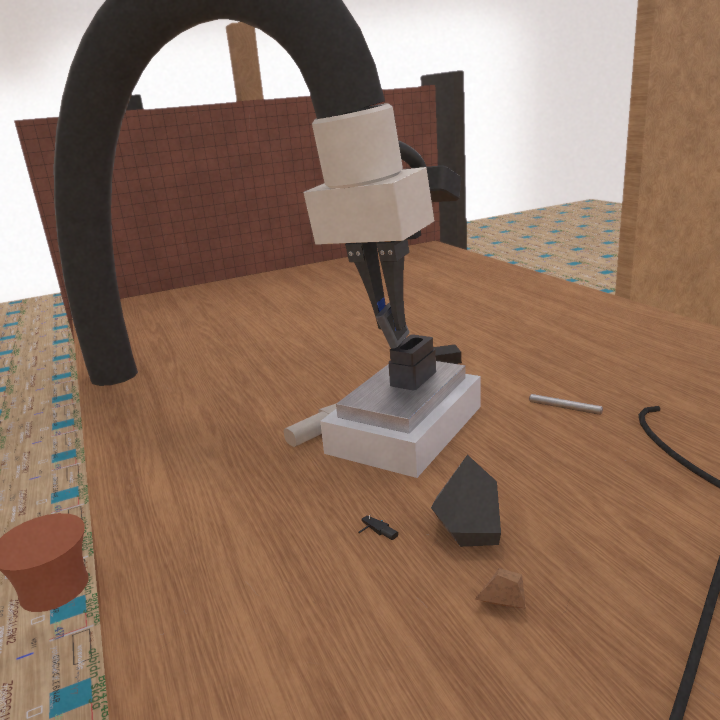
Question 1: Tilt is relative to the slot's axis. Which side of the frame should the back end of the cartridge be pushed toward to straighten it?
Right

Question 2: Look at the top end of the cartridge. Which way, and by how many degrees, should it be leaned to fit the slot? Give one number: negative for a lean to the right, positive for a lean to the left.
-20°

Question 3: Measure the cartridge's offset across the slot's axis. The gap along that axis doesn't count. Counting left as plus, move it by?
-10.4 mm

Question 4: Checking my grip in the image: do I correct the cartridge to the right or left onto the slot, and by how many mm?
Right, 10.4 mm
